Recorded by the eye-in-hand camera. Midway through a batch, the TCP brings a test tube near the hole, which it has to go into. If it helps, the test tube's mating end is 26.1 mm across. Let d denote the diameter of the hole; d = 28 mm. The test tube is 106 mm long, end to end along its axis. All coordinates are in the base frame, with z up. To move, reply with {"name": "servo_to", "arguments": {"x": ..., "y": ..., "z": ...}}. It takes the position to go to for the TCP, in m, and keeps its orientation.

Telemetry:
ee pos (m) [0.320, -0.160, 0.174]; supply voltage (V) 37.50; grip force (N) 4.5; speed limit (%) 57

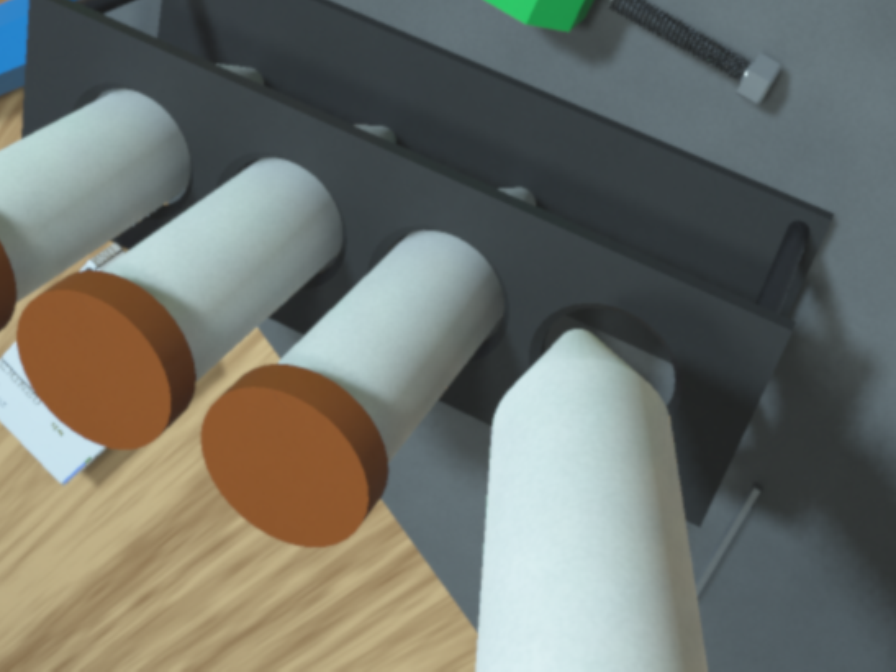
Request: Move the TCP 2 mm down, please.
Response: {"name": "servo_to", "arguments": {"x": 0.320, "y": -0.160, "z": 0.172}}
